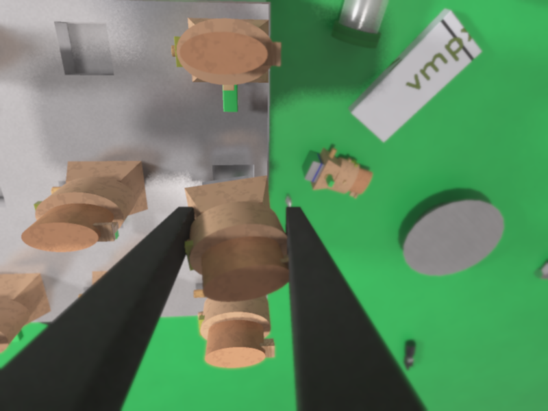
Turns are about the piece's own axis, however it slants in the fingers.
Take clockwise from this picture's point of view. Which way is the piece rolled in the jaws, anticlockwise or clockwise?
anticlockwise
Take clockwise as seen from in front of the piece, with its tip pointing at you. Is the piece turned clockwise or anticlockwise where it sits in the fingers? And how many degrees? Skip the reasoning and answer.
clockwise, 4.8 degrees
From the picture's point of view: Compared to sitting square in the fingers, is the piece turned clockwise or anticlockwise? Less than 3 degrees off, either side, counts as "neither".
anticlockwise
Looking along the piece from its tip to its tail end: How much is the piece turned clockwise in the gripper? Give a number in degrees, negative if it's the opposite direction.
4.8
